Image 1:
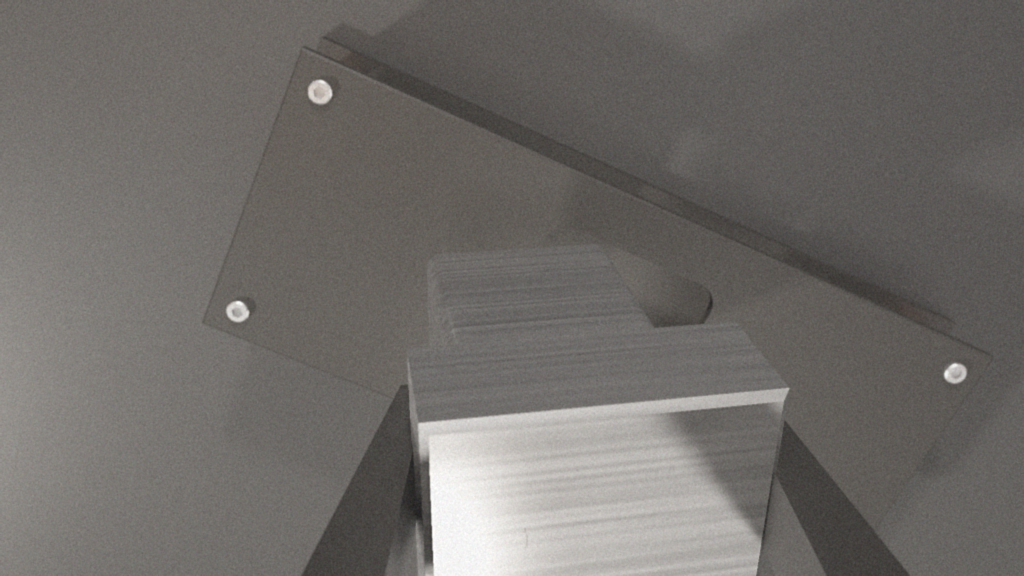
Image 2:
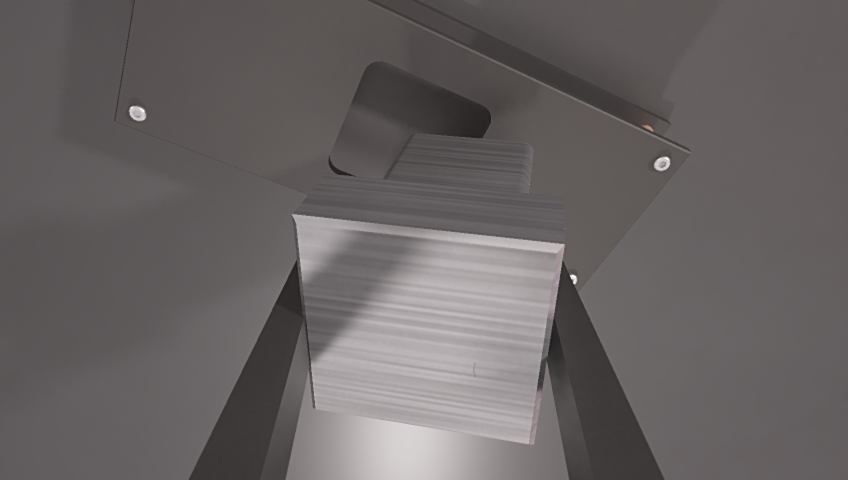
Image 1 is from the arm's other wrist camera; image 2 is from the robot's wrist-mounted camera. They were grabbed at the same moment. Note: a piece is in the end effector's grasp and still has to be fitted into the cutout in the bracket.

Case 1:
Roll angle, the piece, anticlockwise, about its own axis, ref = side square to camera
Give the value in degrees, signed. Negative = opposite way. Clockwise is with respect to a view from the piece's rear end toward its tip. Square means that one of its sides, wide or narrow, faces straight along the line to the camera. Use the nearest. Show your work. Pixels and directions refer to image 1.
Across its tip, its midline runs from [433, 333] to [596, 320]
Square to the camera, that would run from [438, 356] to [593, 297]
So it's rolled about 18° clockwise
Answer: -18
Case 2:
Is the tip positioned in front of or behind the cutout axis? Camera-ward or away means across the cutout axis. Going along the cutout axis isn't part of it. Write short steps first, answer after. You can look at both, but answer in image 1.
Image 1: tip at [516, 326], cutout at [597, 335]
Image 2: tip at [467, 193], cutout at [407, 141]
Let g be the gap along the axis, d the offset away from image 1's camera, and s the offset to the right in image 1
s ≈ -14.2 mm
In image 1 it looks -4.1 mm out along the axis: 0.4 g + 0.91 d + 0.09 s = -4.1
In image 2 it looks 11.3 mm out along the axis: 0.45 g - 0.87 d + 0.17 s = 11.3
Solving: g = 13.2 mm, d = -8.9 mm
Answer: In front
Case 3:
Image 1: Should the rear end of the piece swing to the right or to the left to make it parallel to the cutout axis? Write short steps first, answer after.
Tip at [516, 326]
50 mm back along its center line: [588, 518]
If it were straight, that would be at [515, 486]
The difference has a component of 68.8 px to the right
At about 8.17 px/mm, that's 68.8 / 8.17 = 8.4 mm
Its rear end leans asin(8.4 / 50) = 10° that way, so its tip points to the left
Answer: Left
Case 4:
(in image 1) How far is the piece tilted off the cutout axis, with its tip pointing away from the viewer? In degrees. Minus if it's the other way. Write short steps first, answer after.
Tip at [516, 326]
50 mm back along its center line: [588, 518]
If it were straight, that would be at [515, 486]
The difference has a component of 43.5 px away from the viewer
At about 7.02 px/mm, that's 43.5 / 7.02 = 6.2 mm
Its rear end leans asin(6.2 / 50) = 7° that way, so its tip points toward the viewer
Answer: -7
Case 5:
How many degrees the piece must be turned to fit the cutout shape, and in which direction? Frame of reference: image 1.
24° clockwise
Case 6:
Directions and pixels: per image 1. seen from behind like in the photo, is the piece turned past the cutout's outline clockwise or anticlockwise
anticlockwise
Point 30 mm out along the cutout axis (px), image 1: [612, 411]
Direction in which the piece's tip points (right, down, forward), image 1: [-0.18, -0.44, 0.88]
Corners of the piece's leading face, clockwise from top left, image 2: [411, 134], [531, 144], [519, 249], [411, 237]
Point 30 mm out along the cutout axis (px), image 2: [402, 205]
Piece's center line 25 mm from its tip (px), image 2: [451, 244]
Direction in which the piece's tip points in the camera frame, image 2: [0.20, -0.49, 0.85]
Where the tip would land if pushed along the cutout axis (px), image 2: [465, 167]
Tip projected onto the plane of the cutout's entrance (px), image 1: [516, 299]
